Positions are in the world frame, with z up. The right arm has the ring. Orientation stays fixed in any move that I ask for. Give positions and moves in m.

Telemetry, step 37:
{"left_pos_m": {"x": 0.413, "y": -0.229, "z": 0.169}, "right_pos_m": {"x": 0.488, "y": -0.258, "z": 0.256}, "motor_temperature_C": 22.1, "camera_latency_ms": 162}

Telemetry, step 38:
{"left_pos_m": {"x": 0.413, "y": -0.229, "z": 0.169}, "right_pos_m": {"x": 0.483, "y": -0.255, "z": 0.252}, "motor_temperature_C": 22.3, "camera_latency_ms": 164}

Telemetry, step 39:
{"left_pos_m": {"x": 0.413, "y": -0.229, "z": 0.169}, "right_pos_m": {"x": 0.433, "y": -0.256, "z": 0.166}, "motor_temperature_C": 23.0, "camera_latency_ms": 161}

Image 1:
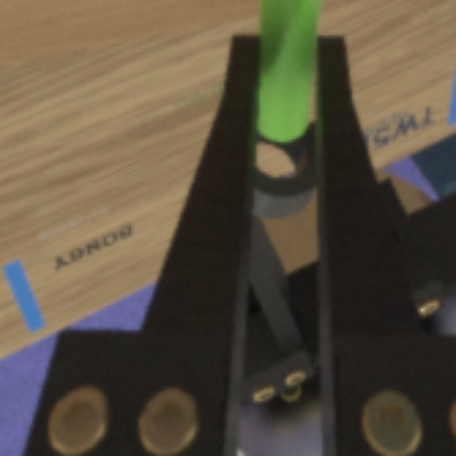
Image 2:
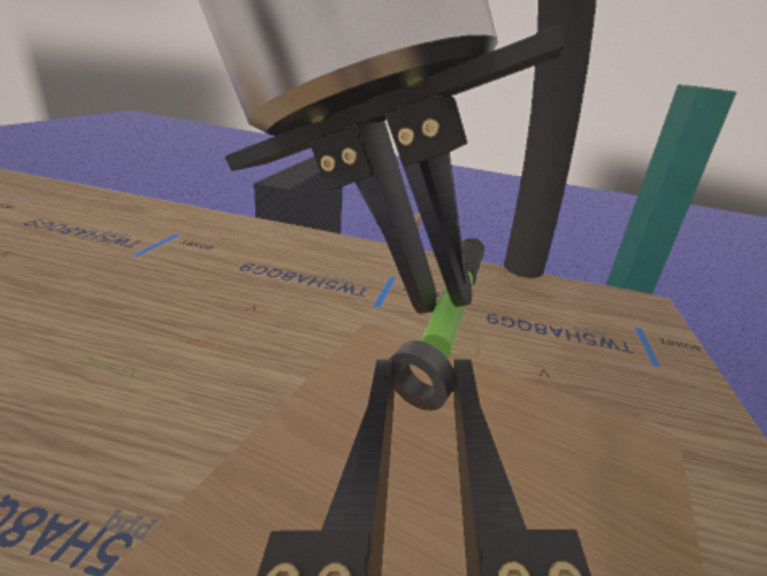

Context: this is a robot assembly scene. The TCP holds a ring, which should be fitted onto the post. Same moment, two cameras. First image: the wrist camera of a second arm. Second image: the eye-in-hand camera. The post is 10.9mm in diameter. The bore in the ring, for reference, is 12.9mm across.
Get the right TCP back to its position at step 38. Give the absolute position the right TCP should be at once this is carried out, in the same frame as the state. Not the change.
{"x": 0.483, "y": -0.255, "z": 0.252}
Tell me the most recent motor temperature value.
23.0 C
